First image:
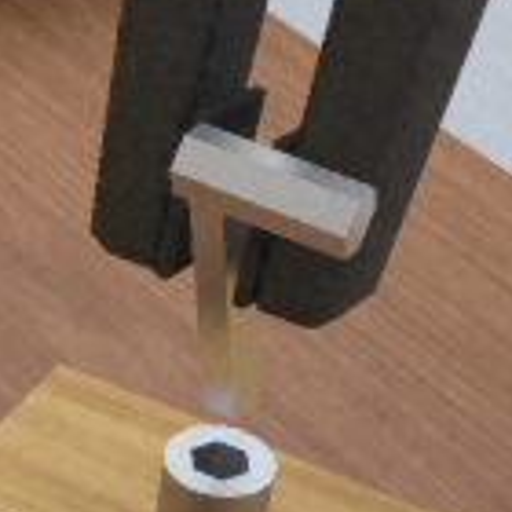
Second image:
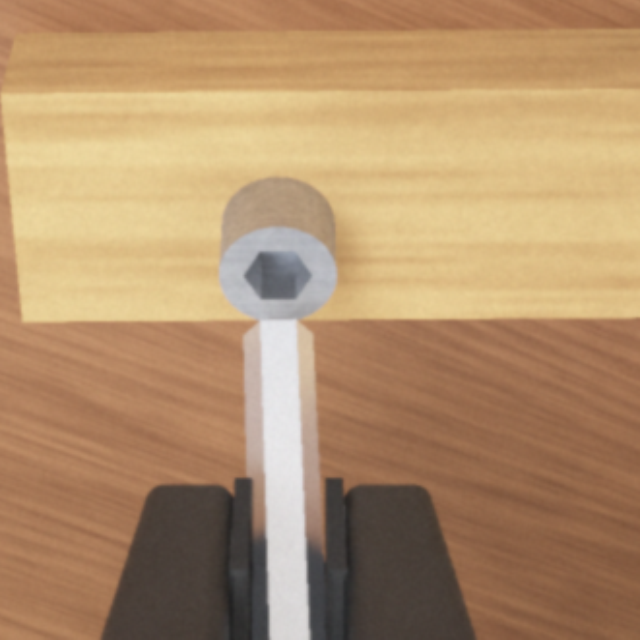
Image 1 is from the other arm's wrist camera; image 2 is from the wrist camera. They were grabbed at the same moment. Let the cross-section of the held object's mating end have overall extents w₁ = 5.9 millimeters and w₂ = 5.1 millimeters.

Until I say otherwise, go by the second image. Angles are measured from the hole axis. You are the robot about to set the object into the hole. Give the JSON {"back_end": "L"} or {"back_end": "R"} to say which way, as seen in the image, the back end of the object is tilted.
{"back_end": "R"}
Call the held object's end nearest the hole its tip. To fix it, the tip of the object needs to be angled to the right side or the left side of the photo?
It needs to be angled to the right side.
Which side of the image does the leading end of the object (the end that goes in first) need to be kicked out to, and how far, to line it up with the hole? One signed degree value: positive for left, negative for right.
-2°
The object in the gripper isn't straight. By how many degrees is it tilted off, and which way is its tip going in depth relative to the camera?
24°, tip toward the camera
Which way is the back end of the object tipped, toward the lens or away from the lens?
Away from the lens
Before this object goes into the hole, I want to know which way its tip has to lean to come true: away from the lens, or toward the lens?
Away from the lens
